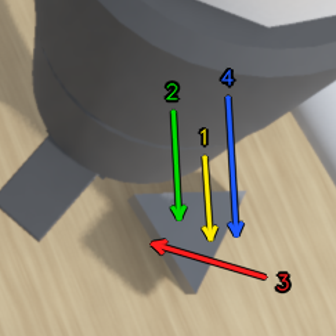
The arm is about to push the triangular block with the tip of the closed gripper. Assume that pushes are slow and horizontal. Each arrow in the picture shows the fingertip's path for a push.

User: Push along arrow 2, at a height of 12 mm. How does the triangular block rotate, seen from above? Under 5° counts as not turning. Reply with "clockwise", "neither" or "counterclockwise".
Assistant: counterclockwise
